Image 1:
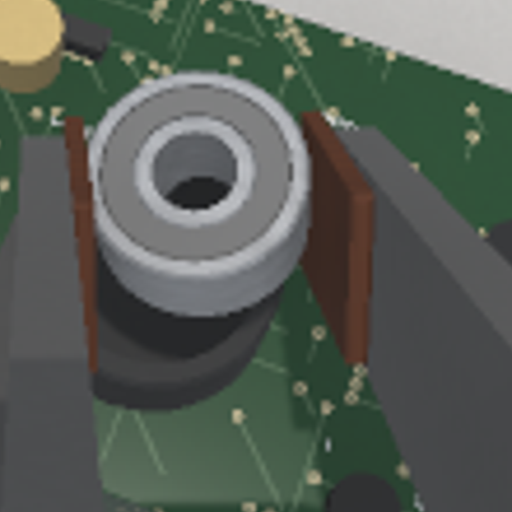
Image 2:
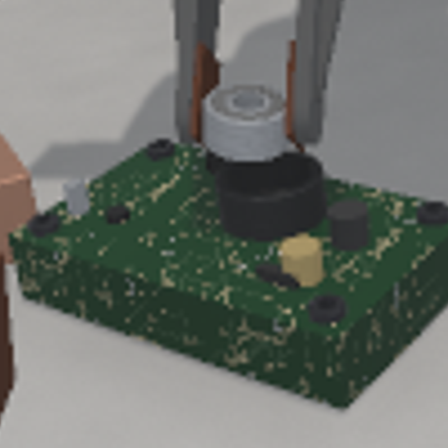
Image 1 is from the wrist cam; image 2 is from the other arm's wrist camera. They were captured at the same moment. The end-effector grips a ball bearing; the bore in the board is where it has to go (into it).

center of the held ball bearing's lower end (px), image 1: (201, 213)
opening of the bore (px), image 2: (268, 172)
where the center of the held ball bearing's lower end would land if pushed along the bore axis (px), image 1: (193, 244)
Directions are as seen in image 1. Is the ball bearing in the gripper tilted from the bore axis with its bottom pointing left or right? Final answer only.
right
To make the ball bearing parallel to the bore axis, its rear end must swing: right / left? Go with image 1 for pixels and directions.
right
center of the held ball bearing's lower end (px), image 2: (247, 139)
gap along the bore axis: 7.5 mm
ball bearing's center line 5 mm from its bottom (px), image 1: (197, 187)
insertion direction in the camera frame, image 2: [0.11, 0.87, 0.48]
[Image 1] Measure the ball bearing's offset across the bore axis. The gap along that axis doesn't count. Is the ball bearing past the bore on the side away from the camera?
Yes
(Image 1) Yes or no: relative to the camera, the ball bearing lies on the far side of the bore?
Yes
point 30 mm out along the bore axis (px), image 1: (188, 107)
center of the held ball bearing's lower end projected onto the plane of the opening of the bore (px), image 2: (252, 174)
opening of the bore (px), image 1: (156, 258)
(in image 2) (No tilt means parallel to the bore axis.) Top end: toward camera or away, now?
toward
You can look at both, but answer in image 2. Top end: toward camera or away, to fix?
away
